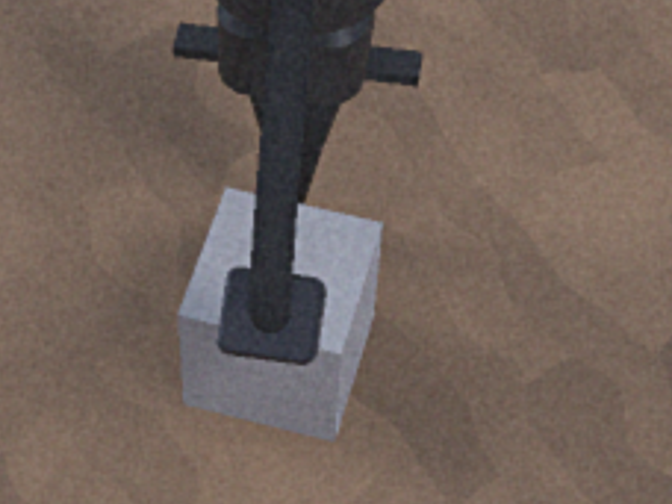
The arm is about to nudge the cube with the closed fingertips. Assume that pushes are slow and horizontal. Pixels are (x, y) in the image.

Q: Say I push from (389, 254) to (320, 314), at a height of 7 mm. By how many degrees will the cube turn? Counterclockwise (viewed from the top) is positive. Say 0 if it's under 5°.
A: 0
